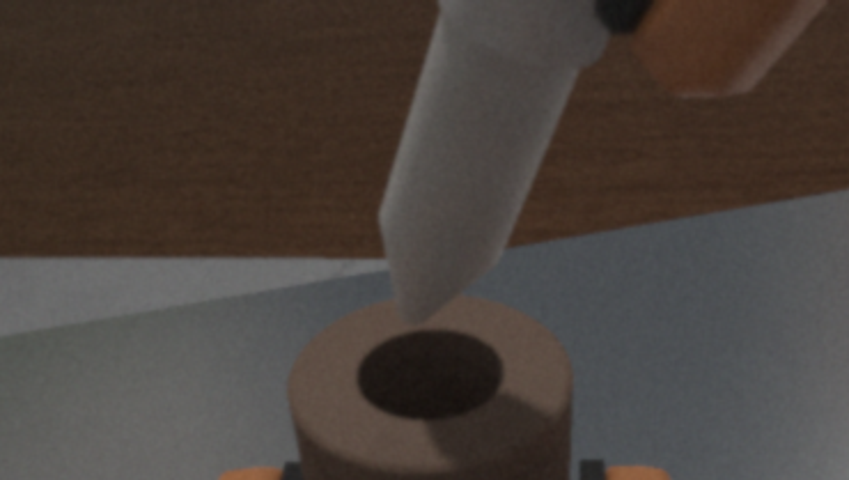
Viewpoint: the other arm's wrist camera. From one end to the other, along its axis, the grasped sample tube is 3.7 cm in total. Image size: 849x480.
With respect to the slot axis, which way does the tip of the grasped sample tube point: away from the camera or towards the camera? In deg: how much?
away, 9°
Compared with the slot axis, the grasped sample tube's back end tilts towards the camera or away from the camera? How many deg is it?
towards, 9°
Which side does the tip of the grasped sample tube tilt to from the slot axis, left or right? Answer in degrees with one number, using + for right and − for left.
-19
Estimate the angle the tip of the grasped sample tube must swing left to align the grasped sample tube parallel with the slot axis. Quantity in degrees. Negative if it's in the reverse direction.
-19
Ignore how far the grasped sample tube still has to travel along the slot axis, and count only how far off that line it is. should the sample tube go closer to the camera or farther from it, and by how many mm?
farther from the camera, 1 mm
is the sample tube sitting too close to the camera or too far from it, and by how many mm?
too close to the camera, 1 mm
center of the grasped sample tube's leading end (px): [411, 314]
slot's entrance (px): [430, 373]
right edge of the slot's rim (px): [503, 367]
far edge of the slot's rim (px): [426, 329]
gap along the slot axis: 7 mm
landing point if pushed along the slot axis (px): [418, 382]
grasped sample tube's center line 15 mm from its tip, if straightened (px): [395, 135]
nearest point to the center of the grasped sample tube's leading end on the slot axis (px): [424, 305]
